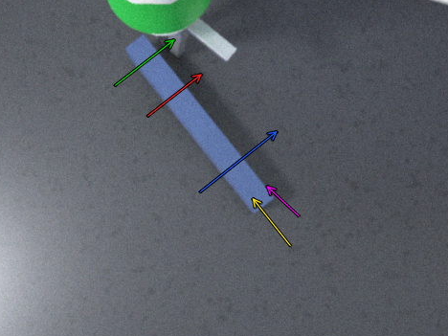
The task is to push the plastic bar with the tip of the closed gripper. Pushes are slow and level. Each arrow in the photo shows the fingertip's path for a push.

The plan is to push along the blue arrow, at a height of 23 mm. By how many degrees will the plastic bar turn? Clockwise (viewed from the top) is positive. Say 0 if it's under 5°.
-36

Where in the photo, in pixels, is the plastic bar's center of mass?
[199, 125]
